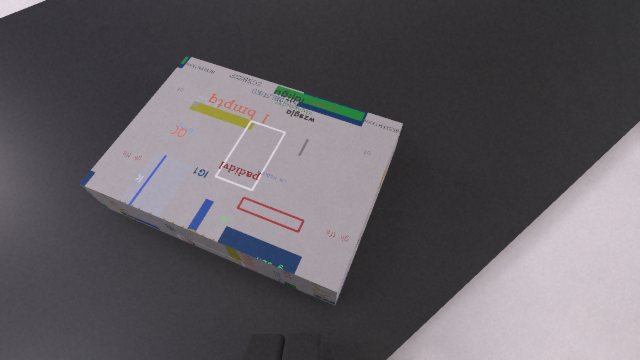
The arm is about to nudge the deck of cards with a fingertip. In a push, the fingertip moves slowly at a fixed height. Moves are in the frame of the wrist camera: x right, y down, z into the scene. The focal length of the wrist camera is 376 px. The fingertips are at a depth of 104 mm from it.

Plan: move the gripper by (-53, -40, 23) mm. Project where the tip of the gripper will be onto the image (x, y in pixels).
(134, 202)

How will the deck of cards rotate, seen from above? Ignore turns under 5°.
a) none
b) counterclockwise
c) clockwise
c
